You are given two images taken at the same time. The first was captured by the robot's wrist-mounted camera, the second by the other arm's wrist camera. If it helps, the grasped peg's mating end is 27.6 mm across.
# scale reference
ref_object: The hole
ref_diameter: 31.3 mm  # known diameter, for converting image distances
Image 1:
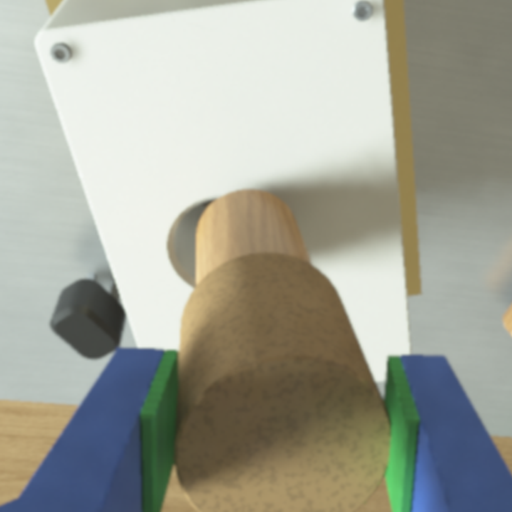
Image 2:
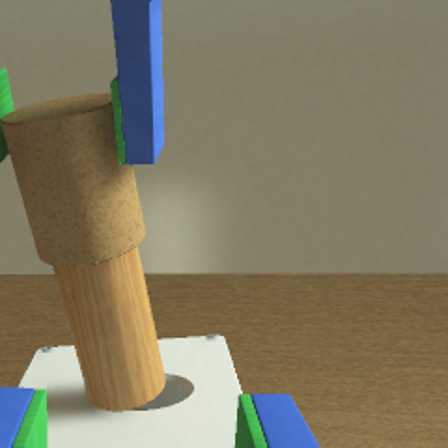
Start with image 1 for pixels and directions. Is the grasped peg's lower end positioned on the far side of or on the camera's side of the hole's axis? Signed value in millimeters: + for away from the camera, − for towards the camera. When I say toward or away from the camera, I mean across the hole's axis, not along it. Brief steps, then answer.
Image 1: tip at [247, 235], hole at [229, 248]
Image 2: tip at [127, 389], hole at [145, 390]
Let g be the gap along the axis, d the offset away from image 1's camera, and s the offset to the right in image 1
s ≈ 4.8 mm
In image 1 it looks -3.8 mm out along the axis: 0.56 g + 0.83 d - 0.02 s = -3.8
In image 2 it looks 0.9 mm out along the axis: 0.93 g + 0.36 d + 0.1 s = 0.9
Solving: g = 2.9 mm, d = -6.5 mm
So: -6.5
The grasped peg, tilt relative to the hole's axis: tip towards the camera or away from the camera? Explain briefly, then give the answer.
If it were straight, the grasped peg would be seen about 33° from end-on
It's seen about 20° from end-on
Its tail end leans 33 - 20 = 13° towards the camera, so its tip points away from the camera
So: away
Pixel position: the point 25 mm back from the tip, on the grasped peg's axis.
[254, 271]
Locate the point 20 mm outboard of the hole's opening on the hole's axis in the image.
[227, 291]
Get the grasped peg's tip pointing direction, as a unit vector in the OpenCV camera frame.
[-0.16, -0.36, 0.92]
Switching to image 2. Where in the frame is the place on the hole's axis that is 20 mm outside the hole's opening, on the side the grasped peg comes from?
[141, 337]
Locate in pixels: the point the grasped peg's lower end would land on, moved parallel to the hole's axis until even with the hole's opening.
[128, 397]
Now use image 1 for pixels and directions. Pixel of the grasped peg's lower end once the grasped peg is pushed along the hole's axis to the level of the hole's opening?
[247, 230]
